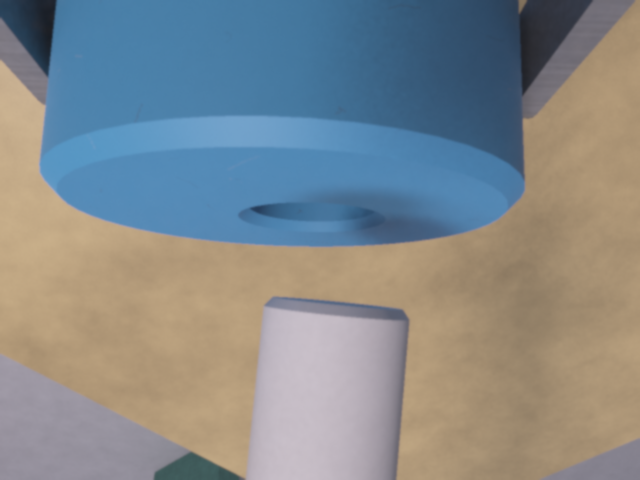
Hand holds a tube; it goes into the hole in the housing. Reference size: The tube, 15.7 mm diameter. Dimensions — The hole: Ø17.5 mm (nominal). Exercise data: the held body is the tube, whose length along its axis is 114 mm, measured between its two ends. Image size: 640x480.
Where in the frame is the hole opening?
(312, 219)
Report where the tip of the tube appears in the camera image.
(337, 303)
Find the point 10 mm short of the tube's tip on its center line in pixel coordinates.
(328, 397)
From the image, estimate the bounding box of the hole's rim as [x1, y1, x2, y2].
[248, 205, 375, 230]
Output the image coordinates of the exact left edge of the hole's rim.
(248, 217)
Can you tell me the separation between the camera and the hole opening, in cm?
7.9 cm
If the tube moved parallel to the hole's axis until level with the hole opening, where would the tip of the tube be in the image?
(339, 191)
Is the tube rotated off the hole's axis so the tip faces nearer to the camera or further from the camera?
nearer
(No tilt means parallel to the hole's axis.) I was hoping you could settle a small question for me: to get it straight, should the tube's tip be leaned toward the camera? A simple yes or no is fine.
No
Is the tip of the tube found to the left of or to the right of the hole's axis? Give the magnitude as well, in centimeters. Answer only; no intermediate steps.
right, 0.33 cm
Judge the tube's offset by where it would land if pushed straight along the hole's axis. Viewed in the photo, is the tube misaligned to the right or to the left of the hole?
Right
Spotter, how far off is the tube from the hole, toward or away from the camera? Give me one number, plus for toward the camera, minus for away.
+15.7 mm
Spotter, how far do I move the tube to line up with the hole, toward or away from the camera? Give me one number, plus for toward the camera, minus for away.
-15.7 mm
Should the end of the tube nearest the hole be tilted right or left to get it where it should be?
left
